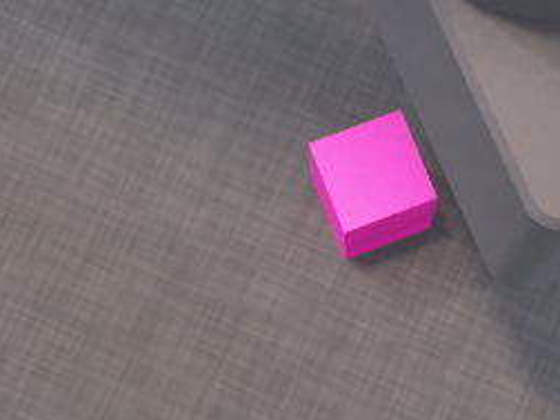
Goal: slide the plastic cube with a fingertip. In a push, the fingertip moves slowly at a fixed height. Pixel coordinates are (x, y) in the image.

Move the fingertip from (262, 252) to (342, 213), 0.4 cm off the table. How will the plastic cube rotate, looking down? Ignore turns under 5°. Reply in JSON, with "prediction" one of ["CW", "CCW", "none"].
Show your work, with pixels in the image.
In the image, it goes mostly right.
The center of mass is at (371, 187). Projected to the push's height, it's at (371, 199).
The push's line passes through the center of mass.
Pushing right, through the center of mass, slides it with almost no turn.
Answer: {"prediction": "none"}
